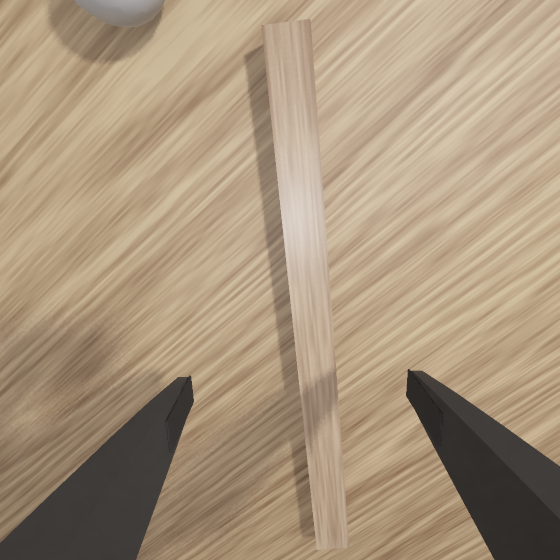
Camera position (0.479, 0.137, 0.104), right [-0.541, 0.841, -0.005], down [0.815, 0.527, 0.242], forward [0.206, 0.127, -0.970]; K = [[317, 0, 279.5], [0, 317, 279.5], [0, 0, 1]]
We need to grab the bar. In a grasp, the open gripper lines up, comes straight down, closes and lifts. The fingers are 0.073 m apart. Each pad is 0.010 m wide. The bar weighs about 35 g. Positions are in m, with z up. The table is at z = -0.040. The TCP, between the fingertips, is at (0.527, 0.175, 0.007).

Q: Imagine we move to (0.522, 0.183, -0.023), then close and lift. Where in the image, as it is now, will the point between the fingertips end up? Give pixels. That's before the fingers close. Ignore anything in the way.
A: (318, 345)

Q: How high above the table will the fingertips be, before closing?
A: 0.017 m

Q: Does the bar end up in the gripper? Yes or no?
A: No

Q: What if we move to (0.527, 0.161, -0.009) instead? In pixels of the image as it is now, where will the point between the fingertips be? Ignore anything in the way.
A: (267, 343)

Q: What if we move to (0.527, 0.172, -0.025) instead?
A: (289, 340)

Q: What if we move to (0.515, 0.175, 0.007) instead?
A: (319, 358)
